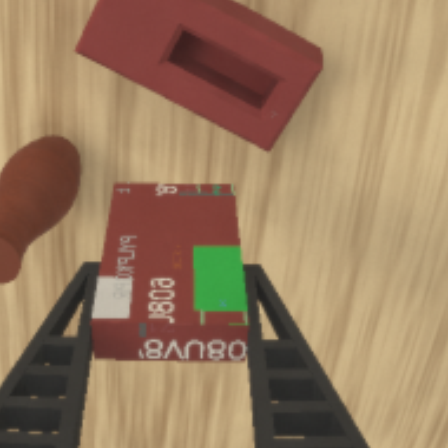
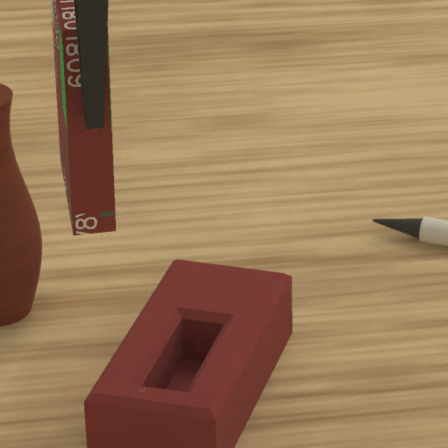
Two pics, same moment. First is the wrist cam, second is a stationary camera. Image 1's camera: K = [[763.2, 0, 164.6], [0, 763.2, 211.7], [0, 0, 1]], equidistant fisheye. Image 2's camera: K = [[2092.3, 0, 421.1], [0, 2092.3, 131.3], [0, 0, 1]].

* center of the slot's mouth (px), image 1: [222, 72]
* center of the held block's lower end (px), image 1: [173, 200]
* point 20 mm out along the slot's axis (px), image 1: [215, 98]
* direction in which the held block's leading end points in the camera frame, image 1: [0.02, -0.51, 0.86]
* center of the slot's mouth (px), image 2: [183, 348]
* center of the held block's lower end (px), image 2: [87, 194]
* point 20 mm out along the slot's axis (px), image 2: [180, 279]
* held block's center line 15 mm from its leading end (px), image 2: [85, 143]
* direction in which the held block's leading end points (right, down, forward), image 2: [-0.05, 0.82, 0.57]
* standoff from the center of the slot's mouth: 41.6 mm
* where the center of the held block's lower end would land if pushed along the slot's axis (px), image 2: [96, 340]
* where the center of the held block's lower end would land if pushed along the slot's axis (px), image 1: [194, 133]

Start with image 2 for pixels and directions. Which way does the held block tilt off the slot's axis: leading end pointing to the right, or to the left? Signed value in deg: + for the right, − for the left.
-0.7

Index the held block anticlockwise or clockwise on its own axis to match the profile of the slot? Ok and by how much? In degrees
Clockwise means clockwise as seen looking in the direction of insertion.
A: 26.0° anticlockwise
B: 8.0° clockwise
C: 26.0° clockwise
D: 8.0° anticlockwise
C

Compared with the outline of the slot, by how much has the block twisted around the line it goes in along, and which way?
Anticlockwise, 26.0°.

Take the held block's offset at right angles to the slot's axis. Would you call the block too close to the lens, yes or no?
No

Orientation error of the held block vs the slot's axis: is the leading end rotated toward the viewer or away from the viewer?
away

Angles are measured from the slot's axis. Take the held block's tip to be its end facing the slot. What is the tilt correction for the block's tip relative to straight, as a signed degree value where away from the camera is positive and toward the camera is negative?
-8.0°
